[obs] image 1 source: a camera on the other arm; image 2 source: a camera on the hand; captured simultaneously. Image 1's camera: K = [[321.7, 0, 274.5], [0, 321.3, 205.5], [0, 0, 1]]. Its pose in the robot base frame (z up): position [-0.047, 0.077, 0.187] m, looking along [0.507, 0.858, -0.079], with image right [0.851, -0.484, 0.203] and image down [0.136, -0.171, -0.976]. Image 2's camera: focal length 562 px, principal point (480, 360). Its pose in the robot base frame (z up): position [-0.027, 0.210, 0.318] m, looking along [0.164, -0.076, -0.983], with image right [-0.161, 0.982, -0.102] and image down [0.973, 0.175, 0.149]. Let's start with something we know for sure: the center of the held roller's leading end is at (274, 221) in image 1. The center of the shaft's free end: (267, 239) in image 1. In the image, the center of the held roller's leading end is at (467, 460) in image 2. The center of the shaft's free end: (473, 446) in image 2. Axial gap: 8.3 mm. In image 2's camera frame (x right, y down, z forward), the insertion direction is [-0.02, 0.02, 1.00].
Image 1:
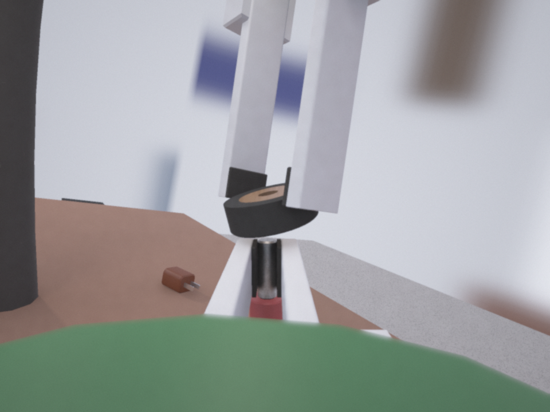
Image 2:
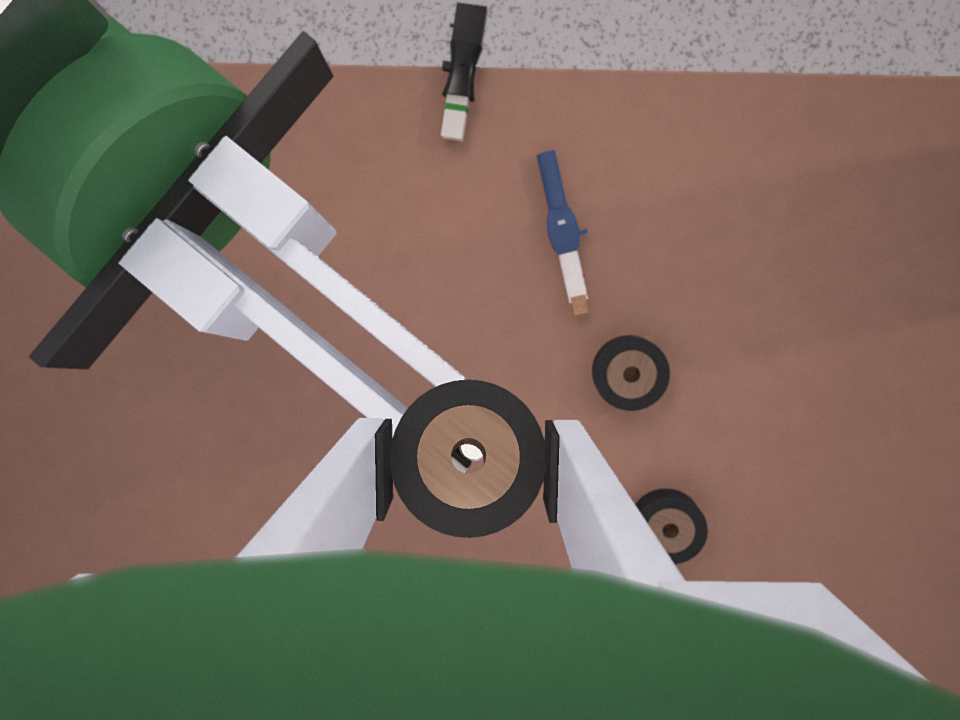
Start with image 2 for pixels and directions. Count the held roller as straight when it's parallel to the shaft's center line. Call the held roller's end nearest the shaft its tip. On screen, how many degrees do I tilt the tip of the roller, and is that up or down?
15°, up
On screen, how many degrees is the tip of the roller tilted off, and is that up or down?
15°, down
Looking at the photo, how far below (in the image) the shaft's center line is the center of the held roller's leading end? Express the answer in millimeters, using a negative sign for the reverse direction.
3
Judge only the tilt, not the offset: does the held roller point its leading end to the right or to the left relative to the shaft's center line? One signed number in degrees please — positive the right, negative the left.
-2
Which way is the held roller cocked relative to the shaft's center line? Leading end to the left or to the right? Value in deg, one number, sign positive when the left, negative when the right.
2
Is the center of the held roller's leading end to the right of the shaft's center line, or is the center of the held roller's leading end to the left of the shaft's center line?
left
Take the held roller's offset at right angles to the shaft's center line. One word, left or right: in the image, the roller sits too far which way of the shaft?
left
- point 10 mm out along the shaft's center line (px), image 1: (267, 217)
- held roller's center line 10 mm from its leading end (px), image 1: (269, 200)
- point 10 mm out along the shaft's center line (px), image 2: (474, 451)
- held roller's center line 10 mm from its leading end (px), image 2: (468, 456)
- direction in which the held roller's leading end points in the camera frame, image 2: [-0.05, 0.27, 0.96]
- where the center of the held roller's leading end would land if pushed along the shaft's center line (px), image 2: (467, 456)
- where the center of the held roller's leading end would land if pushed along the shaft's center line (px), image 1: (274, 239)
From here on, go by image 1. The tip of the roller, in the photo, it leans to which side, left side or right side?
right
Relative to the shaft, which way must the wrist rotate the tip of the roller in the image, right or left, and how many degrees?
Left, 13 degrees
